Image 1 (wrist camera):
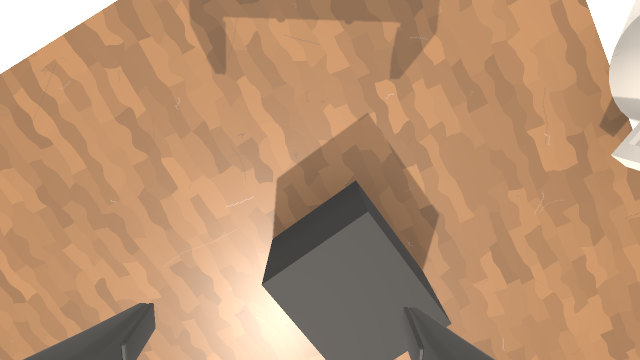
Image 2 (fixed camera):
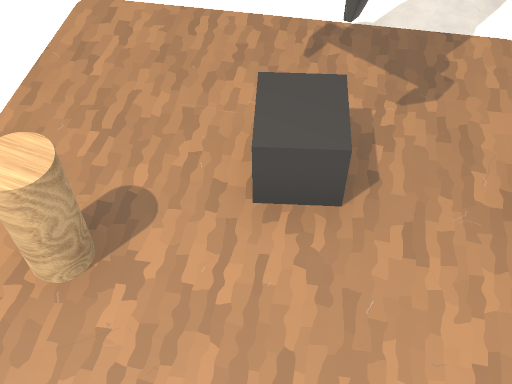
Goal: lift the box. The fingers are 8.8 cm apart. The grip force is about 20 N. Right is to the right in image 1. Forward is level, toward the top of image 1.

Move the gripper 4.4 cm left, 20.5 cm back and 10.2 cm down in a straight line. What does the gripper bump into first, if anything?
The cylinder
